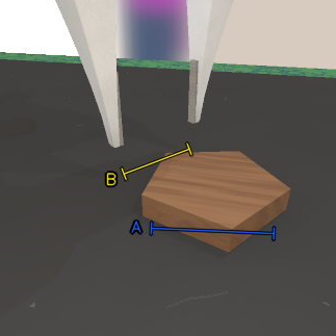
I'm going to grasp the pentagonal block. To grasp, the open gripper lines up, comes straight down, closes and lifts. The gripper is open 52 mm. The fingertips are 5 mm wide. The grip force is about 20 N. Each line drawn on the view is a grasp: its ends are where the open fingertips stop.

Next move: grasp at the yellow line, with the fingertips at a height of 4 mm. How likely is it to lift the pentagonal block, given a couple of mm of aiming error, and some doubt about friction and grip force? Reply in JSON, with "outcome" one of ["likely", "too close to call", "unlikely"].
{"outcome": "unlikely"}
